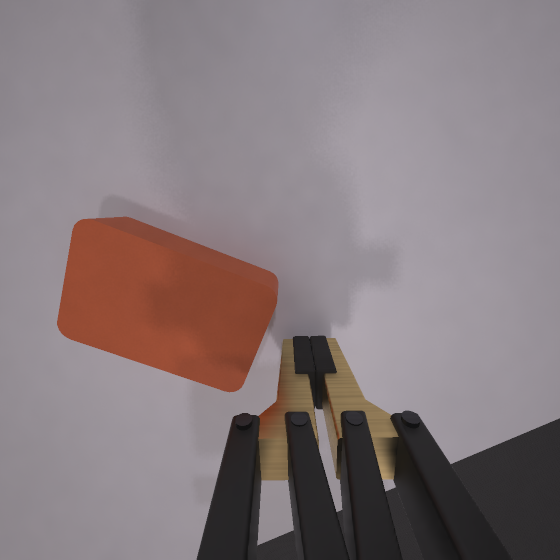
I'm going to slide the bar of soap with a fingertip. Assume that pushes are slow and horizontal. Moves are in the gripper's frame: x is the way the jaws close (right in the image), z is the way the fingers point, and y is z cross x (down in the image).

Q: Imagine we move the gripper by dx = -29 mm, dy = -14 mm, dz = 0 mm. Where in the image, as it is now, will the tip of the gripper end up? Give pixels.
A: (245, 326)

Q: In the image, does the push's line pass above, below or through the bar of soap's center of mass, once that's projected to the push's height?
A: Through it

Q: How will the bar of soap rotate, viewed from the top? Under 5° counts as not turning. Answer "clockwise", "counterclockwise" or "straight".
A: straight
